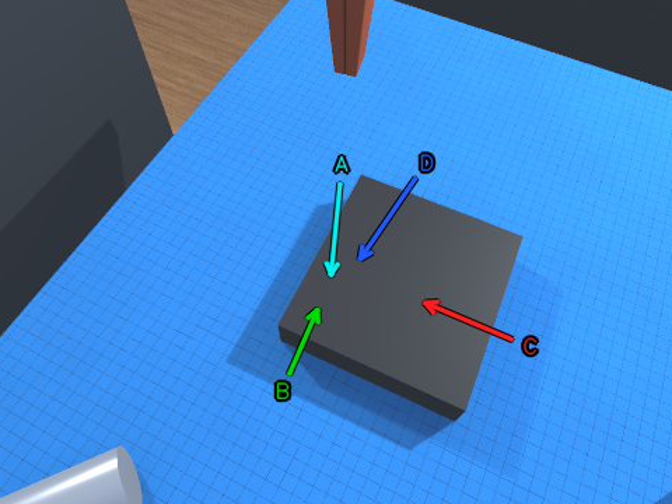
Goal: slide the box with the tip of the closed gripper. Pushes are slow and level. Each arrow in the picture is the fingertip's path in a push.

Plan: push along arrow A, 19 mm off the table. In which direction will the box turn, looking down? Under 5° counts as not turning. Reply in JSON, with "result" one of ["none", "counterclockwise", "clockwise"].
{"result": "counterclockwise"}
